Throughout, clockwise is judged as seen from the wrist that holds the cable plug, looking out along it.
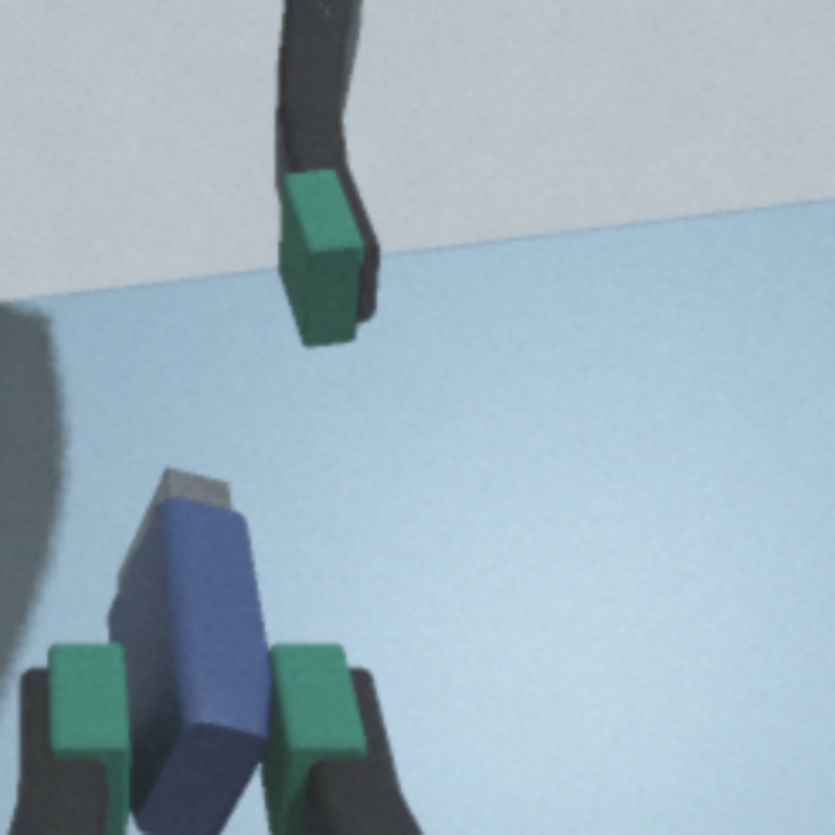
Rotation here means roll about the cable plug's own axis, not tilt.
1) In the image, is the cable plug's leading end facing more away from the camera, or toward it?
Away

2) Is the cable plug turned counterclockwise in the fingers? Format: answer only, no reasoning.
No

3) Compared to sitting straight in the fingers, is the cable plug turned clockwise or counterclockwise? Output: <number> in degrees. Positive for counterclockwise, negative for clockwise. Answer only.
-18
